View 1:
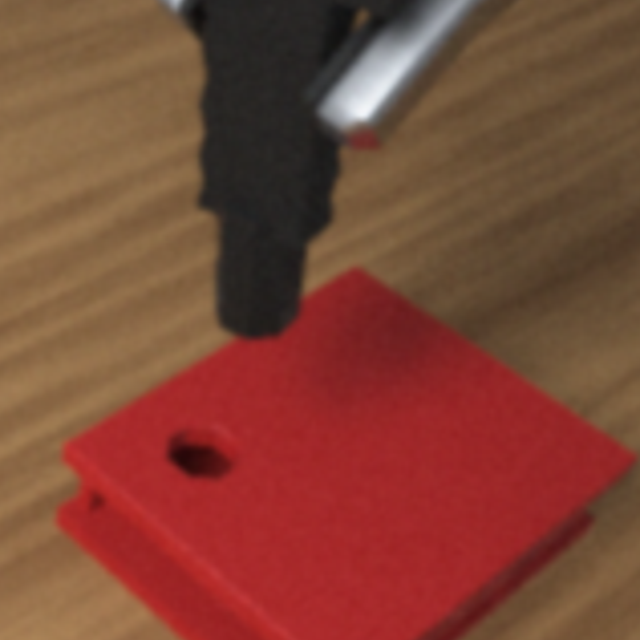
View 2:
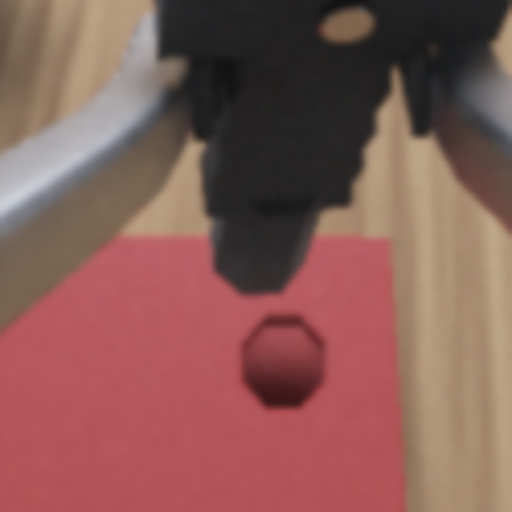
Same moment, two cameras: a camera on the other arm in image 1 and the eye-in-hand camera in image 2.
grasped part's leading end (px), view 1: (256, 313)
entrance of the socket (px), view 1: (203, 451)
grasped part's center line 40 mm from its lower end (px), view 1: (277, 54)
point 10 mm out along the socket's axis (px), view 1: (213, 410)
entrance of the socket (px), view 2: (283, 361)
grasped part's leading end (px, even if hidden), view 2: (256, 250)
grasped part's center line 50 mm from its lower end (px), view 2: (320, 12)
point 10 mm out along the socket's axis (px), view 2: (287, 339)
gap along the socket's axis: 35.7 mm
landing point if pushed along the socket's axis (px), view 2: (249, 342)
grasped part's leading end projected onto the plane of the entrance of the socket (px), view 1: (214, 475)
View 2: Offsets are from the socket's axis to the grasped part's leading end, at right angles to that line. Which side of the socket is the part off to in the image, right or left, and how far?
Left, 5.4 mm
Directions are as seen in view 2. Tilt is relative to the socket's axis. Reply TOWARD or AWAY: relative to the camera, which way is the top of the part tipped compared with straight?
AWAY
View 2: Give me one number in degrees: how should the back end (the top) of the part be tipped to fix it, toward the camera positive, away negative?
+6.1°
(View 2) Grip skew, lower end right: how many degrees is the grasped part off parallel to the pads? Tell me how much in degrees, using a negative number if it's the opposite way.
-9.5
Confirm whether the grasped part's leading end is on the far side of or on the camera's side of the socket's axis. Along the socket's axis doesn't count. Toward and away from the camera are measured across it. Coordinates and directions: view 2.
far side
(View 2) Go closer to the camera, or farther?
Closer.
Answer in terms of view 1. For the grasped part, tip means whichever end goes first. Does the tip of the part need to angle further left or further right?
Further left
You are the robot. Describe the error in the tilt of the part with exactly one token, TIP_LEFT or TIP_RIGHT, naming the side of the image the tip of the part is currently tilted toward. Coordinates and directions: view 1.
TIP_RIGHT
